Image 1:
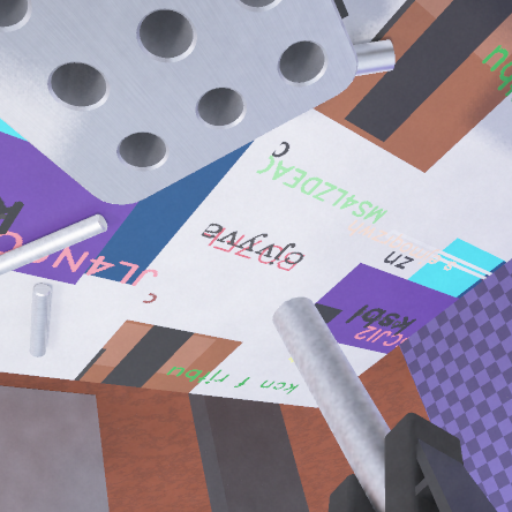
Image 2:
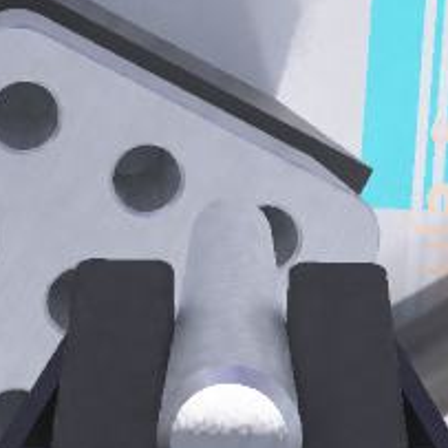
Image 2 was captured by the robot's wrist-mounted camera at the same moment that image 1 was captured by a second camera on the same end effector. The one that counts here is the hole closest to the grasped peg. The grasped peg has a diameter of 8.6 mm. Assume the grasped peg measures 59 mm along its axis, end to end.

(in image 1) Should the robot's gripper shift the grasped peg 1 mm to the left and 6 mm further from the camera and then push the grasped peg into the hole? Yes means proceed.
No. That move goes the wrong way. Swing the grasped peg's tail end 9.8 degrees to the left and 4.6 degrees further from the camera, pivoting on its tip. Move the grasped peg 1 mm to the left and 6 mm nearer to the camera. Then push it straight in.
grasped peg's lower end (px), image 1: (291, 310)
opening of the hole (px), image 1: (221, 109)
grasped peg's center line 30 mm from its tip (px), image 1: (364, 436)
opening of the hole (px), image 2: (147, 179)
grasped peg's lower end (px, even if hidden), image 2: (231, 235)
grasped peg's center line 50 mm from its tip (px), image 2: (229, 391)
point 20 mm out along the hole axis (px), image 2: (163, 211)
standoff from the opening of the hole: 52 mm
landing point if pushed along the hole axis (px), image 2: (169, 143)
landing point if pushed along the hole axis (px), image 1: (233, 128)
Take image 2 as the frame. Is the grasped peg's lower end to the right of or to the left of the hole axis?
right
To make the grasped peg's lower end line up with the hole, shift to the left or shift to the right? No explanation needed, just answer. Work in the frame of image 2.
left
